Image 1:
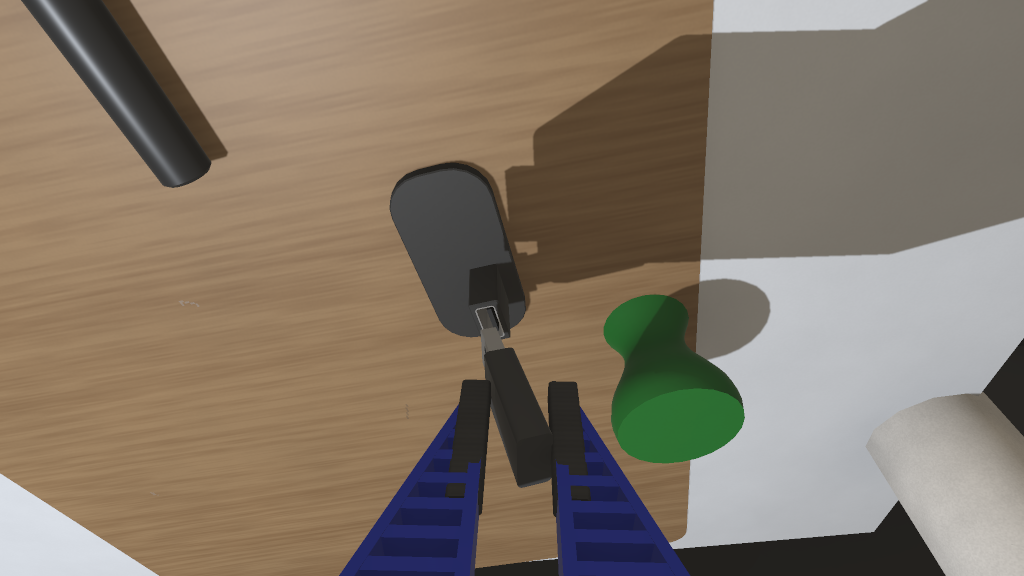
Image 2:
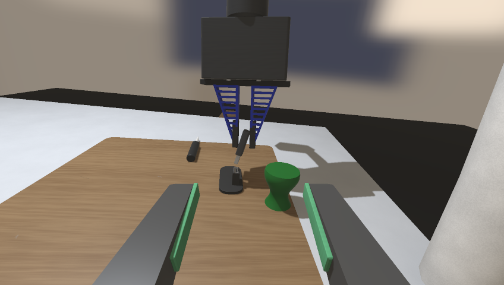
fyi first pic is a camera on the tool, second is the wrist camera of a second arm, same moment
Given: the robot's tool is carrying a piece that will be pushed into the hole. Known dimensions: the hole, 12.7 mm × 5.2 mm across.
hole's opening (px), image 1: [490, 323]
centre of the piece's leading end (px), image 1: [488, 344]
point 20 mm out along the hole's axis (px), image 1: [491, 374]
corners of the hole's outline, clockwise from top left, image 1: [475, 309], [493, 306], [503, 335], [487, 338]
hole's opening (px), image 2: [236, 170]
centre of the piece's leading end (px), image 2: [236, 162]
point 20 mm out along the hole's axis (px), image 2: [236, 155]
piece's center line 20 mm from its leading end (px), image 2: [241, 148]
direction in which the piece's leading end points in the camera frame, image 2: [-0.32, 0.92, 0.22]
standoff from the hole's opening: 10.1 mm
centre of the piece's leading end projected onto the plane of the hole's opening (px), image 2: [235, 169]
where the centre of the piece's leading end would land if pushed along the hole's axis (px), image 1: [488, 320]
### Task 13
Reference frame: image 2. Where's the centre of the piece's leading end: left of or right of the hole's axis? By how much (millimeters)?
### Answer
0.3 mm left
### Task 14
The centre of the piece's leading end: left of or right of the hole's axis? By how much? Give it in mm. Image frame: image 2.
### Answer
0.3 mm left
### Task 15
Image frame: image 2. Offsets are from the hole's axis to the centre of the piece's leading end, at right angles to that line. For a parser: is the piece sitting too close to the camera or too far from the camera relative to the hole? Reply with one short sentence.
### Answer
It is too far from the camera.
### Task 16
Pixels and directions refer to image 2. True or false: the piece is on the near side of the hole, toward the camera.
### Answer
False
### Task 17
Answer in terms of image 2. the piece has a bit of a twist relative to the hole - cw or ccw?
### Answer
cw
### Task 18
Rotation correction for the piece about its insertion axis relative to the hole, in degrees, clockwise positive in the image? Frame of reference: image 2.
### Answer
-14
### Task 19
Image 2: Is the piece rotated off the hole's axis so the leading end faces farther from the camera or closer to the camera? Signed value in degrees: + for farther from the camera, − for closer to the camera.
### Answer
-6
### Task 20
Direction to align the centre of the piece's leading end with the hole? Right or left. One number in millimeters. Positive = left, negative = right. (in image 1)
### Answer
-0.5
